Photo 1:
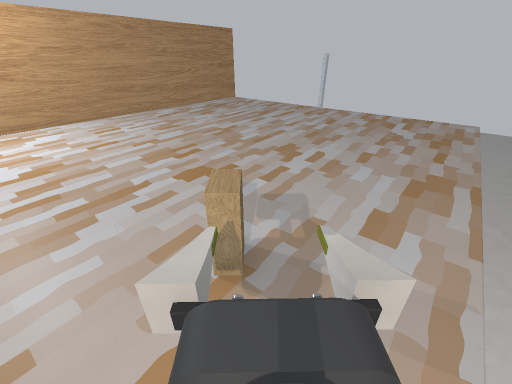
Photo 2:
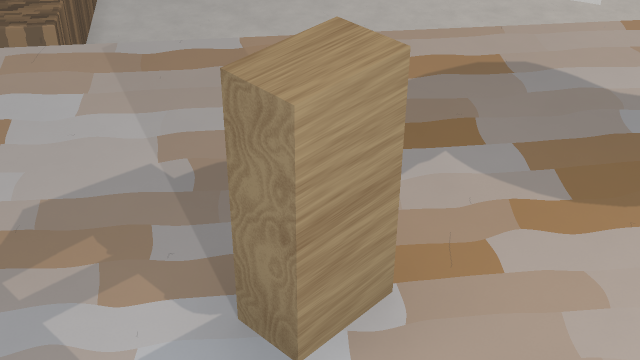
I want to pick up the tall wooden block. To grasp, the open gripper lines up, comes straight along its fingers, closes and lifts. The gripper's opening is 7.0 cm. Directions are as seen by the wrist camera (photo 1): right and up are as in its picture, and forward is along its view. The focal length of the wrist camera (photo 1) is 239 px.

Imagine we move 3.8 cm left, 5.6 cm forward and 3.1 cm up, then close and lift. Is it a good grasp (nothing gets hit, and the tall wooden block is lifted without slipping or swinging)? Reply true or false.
true

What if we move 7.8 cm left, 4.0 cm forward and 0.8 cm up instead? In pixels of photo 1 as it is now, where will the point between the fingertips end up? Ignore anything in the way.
[175, 212]

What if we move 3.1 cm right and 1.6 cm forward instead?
[306, 226]

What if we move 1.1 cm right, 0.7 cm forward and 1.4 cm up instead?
[282, 209]

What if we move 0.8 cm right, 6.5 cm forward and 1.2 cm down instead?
[273, 231]
